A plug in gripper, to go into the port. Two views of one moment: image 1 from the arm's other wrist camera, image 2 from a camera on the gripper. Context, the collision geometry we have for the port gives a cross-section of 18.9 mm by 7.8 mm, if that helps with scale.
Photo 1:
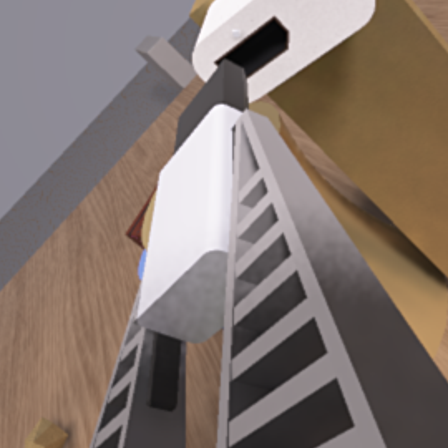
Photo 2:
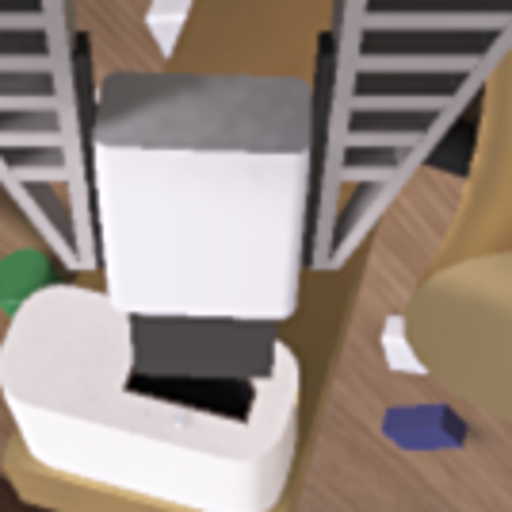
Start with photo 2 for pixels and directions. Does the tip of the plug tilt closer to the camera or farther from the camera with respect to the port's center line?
Closer

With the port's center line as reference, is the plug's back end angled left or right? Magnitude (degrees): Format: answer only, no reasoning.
3.7 degrees right

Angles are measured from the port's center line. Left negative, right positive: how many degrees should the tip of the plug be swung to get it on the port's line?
3.7°

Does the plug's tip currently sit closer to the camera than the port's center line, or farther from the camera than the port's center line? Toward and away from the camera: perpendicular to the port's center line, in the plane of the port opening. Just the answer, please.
Closer

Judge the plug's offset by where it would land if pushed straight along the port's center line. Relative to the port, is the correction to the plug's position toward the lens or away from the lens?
Away from the lens

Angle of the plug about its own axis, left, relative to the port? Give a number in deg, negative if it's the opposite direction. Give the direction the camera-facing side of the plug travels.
-14.6

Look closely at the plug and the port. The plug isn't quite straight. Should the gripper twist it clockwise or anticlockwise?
clockwise

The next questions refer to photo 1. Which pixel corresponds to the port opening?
(255, 52)

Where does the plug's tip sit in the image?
(215, 96)

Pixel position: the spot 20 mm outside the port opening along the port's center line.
(248, 96)

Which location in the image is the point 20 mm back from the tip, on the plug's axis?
(212, 168)

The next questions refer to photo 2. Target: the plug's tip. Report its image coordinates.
(204, 354)

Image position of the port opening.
(192, 381)

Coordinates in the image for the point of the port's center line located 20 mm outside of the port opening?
(184, 319)

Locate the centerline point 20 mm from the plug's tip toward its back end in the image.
(204, 259)

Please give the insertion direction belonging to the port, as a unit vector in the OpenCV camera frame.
[0.05, 0.47, 0.88]

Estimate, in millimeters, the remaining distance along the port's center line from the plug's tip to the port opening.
21.4 mm

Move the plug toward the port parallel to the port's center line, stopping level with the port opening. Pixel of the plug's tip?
(211, 418)

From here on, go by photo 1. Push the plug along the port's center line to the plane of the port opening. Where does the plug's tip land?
(227, 48)
